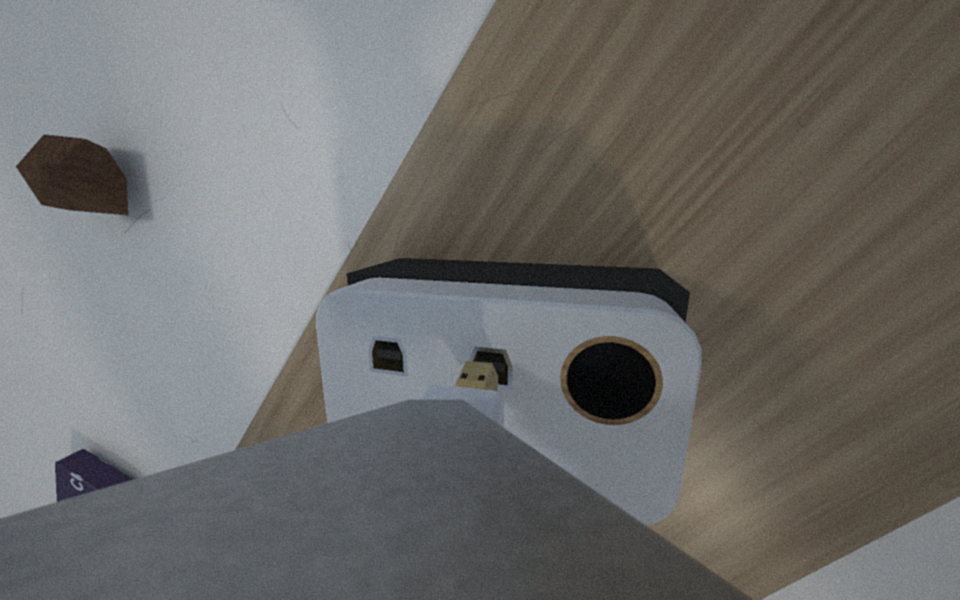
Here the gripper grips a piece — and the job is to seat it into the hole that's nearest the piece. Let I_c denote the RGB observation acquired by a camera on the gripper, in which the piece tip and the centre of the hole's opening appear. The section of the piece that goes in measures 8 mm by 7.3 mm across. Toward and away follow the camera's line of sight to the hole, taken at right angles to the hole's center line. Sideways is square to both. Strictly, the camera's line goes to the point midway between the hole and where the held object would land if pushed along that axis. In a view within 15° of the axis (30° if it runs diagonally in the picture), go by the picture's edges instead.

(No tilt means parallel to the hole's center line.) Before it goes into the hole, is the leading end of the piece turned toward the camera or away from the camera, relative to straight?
toward

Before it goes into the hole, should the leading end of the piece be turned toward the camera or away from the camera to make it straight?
away

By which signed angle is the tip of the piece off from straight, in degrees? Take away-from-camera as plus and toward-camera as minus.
-6°

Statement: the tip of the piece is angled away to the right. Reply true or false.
false

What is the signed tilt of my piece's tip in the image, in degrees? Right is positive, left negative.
-6°

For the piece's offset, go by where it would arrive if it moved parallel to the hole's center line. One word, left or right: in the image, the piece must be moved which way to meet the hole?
right

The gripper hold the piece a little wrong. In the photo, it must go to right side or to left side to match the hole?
Right side
